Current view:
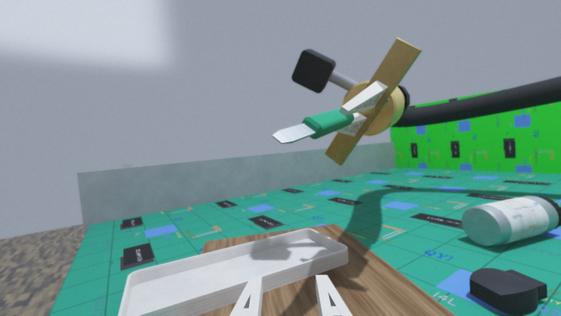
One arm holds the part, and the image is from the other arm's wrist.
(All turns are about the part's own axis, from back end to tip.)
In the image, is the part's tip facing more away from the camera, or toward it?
Toward
